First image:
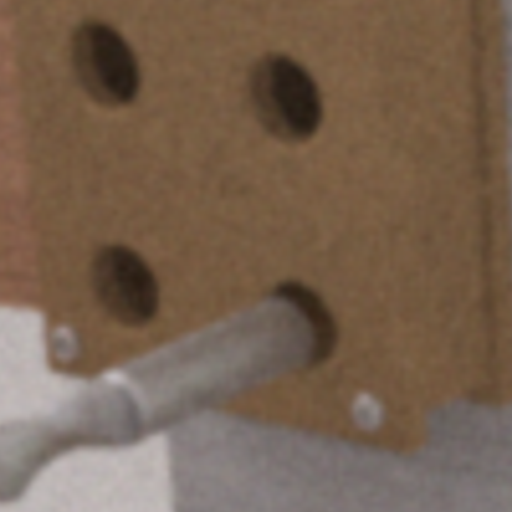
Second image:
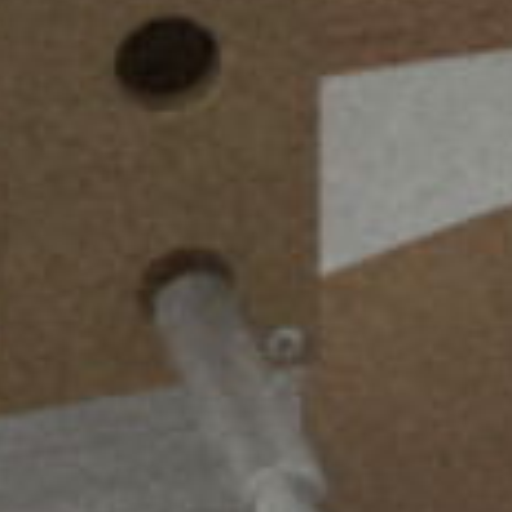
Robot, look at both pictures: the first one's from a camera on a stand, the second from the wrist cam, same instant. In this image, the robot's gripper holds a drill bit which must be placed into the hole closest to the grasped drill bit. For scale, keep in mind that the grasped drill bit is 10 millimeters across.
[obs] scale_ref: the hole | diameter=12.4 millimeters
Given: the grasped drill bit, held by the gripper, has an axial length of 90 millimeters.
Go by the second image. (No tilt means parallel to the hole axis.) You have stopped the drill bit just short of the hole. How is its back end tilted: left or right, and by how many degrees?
Right, 6°
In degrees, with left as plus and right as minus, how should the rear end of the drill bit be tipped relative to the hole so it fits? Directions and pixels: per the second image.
+6°
